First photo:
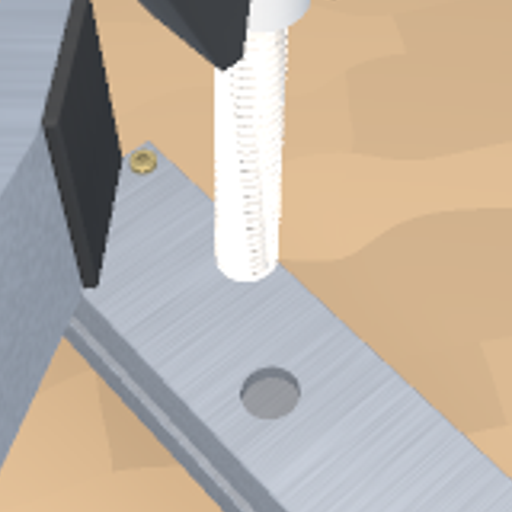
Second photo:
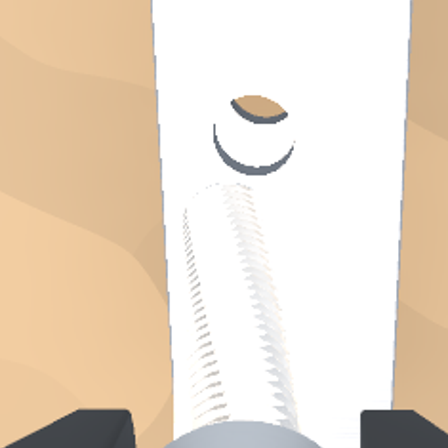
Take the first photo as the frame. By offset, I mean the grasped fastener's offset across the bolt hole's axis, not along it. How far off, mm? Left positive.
2 mm

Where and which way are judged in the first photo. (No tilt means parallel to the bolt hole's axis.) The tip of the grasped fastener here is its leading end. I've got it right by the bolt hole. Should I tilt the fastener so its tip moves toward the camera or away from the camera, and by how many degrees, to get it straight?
Tip away from the camera, 4°

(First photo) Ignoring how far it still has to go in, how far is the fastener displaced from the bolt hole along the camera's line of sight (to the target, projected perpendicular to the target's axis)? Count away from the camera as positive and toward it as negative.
+3 mm

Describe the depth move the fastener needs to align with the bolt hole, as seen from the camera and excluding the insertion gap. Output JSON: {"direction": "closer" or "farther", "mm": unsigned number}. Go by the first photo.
{"direction": "closer", "mm": 3}

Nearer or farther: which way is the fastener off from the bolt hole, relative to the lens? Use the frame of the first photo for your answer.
Farther

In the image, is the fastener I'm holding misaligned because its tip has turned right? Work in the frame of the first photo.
No

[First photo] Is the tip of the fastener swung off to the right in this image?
No.

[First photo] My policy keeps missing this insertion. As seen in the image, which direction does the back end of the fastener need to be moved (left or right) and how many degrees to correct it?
Left, 4 degrees
